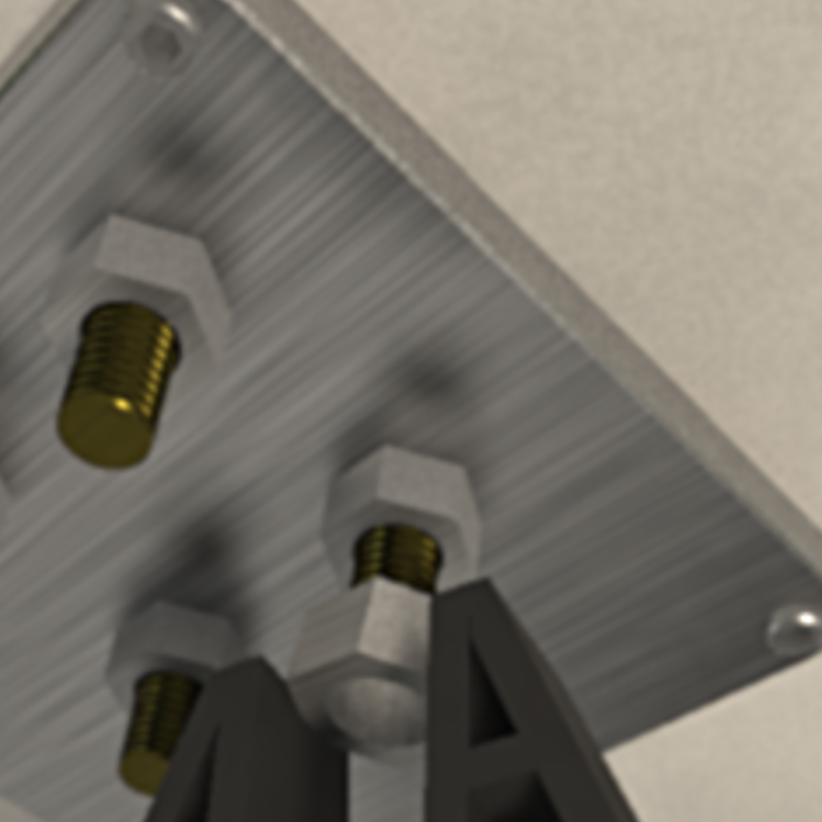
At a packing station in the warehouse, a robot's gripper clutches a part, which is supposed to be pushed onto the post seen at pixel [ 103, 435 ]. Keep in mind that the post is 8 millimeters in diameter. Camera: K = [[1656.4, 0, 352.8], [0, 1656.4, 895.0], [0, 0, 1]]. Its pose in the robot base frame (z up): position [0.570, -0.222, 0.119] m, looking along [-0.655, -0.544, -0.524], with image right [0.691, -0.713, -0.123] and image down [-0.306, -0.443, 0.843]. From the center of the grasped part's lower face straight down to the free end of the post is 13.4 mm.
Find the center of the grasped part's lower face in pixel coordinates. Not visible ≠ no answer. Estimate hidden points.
(400, 639)
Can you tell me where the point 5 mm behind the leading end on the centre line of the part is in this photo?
(386, 693)
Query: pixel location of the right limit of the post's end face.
(152, 447)
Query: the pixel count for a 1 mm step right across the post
13.1
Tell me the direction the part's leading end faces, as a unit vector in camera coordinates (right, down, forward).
[0.22, -0.86, 0.45]
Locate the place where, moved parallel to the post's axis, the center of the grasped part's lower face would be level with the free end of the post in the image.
(418, 510)
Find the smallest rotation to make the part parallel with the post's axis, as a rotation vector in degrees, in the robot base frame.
[1, 7, 0]
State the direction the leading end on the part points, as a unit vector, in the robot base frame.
[0.12, -0.02, -0.99]
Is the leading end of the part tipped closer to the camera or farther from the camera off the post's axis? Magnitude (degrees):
closer, 5°
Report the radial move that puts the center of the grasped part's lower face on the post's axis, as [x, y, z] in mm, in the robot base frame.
[-13.6, 21.2, 0.0]
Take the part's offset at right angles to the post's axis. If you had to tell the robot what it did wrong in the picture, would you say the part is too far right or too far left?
I'd say it's too far right.
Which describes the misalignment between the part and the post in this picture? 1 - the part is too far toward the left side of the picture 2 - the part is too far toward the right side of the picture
2
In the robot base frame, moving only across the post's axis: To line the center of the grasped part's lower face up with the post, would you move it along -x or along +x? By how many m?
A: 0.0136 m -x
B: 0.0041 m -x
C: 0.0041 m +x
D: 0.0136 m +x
A
